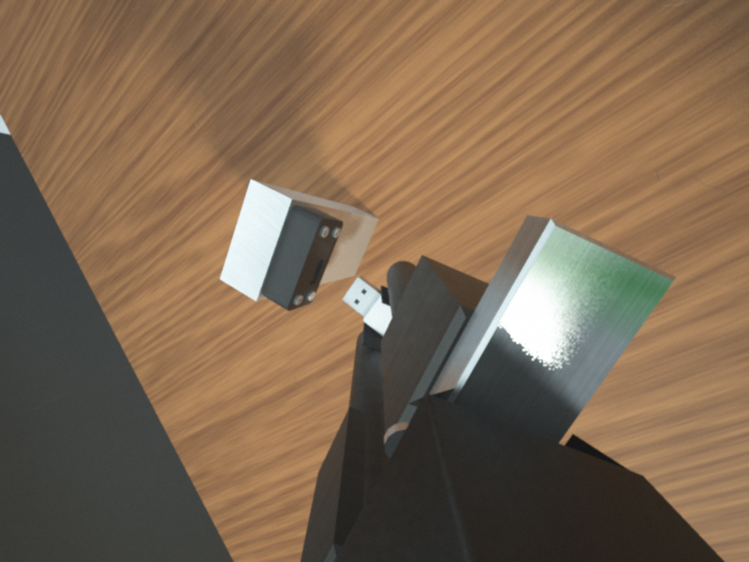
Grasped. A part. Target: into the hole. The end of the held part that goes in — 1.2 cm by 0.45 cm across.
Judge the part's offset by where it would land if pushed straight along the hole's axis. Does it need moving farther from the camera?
Yes.

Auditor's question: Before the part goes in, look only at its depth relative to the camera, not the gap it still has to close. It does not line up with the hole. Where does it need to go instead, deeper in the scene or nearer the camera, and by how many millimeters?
Deeper in the scene, 9.6 mm

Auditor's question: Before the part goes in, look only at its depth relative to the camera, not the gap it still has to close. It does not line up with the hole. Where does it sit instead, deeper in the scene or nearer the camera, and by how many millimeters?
Nearer the camera, 9.6 mm

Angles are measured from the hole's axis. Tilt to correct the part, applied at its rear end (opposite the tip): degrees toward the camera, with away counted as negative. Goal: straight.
8°

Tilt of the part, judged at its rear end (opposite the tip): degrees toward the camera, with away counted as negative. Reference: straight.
-8°

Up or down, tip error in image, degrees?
Up 9°

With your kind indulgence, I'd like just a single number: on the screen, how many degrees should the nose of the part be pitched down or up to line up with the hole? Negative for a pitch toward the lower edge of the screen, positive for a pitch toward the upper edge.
-9°

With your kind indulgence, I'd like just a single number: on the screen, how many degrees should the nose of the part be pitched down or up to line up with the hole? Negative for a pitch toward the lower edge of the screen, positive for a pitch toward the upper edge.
-9°

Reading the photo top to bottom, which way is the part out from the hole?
Toward the top

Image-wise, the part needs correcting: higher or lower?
Lower
